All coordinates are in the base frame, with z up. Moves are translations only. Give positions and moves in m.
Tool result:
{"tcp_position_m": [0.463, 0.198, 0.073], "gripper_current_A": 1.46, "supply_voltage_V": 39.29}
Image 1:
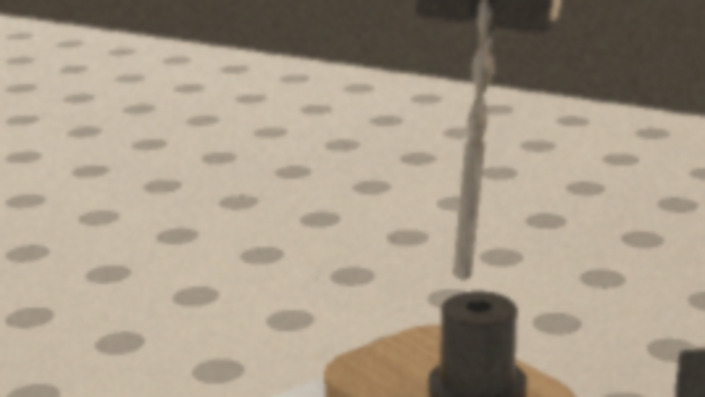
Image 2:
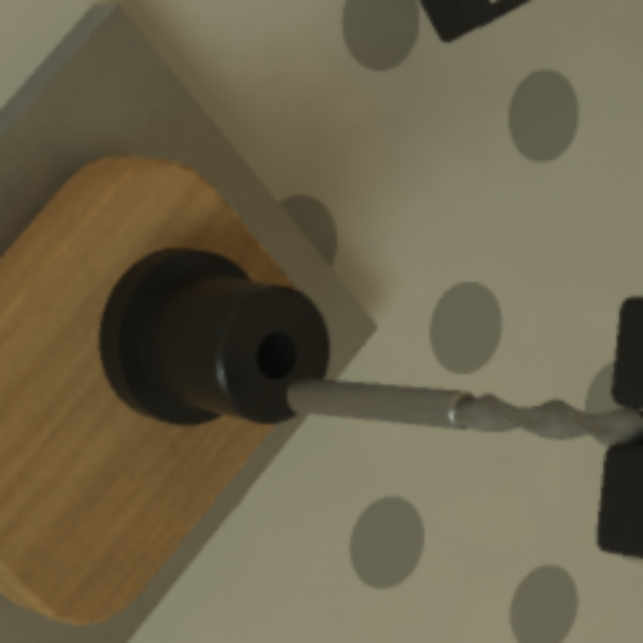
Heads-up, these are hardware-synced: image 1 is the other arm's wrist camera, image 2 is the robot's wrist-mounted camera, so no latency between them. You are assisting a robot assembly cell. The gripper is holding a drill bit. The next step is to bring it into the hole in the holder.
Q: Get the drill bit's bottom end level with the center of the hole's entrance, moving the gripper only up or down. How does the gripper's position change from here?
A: [0.000, 0.000, -0.005]
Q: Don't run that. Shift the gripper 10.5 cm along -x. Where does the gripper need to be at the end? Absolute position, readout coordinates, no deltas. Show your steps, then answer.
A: Now at [0.463, 0.198, 0.073]
Move by [-0.105, 0.000, 0.000]
x: 0.463 - 0.105 = 0.358
y: 0.198 + 0.000 = 0.198
z: 0.073 + 0.000 = 0.073
=> [0.358, 0.198, 0.073]
